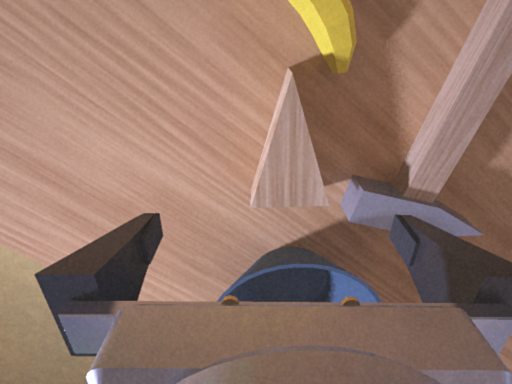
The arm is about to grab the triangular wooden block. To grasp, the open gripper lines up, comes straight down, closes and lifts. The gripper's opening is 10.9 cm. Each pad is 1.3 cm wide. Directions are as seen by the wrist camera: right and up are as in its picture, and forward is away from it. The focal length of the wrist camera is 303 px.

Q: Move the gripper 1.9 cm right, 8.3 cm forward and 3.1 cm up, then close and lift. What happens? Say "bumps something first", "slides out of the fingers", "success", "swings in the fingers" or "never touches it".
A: never touches it

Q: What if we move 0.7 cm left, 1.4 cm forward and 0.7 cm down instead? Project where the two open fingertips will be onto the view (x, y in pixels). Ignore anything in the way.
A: [156, 233] and [365, 235]

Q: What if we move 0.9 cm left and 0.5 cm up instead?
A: [142, 214] and [371, 216]

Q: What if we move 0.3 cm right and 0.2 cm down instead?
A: [168, 229] and [398, 230]

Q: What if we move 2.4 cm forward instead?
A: [175, 219] and [371, 220]
